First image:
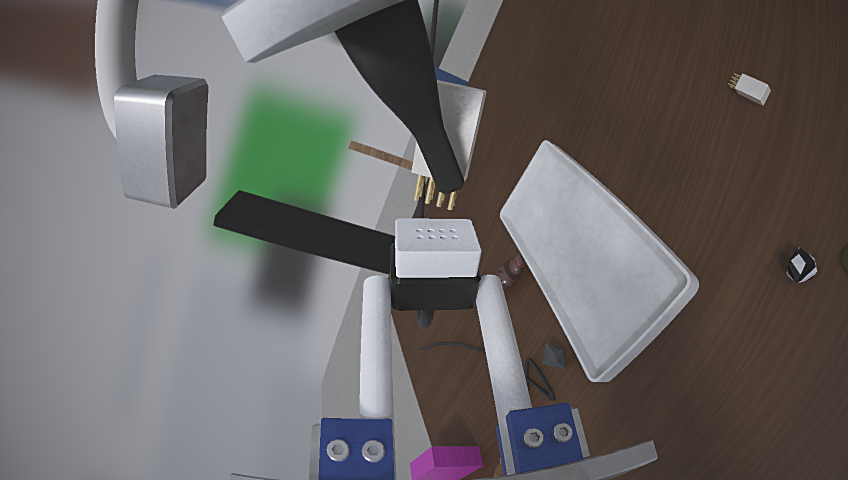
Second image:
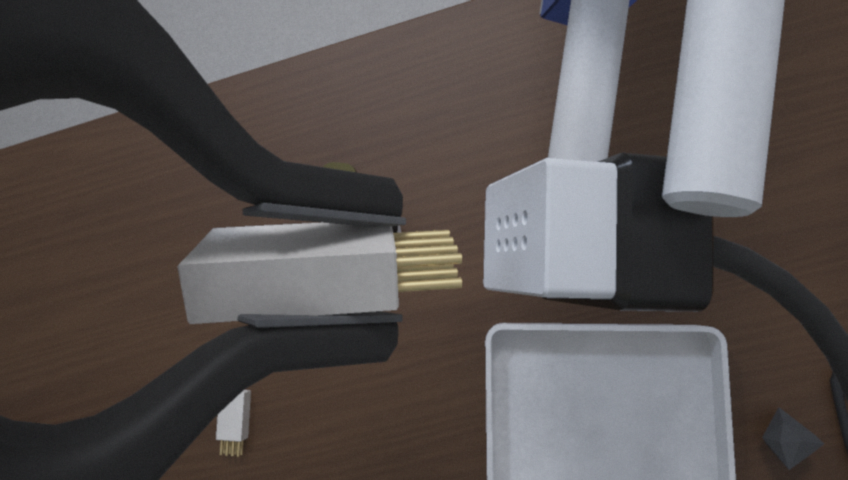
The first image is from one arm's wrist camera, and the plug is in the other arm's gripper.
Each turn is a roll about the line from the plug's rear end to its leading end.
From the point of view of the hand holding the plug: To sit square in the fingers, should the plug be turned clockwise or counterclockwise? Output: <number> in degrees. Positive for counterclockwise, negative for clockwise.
22
